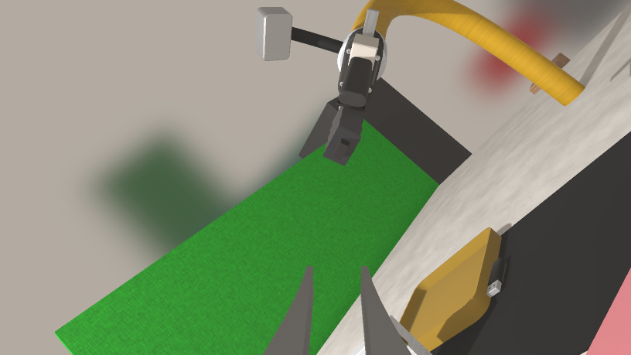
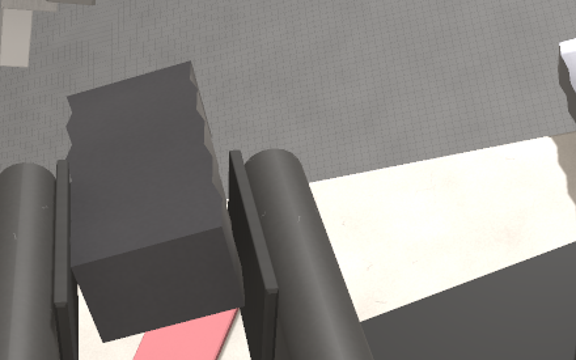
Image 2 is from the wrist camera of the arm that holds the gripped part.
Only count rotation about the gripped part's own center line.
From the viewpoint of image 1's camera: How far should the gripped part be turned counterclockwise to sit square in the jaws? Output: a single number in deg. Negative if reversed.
14
